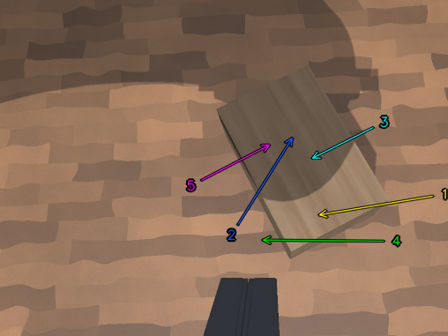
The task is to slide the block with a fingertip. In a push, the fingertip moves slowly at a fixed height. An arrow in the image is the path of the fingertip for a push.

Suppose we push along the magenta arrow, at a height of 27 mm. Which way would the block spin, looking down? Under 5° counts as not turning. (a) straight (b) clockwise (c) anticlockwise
b

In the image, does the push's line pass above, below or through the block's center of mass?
Above it

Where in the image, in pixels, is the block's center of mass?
(298, 165)

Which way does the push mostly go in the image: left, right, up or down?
right

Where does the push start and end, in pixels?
From (201, 180) to (269, 145)
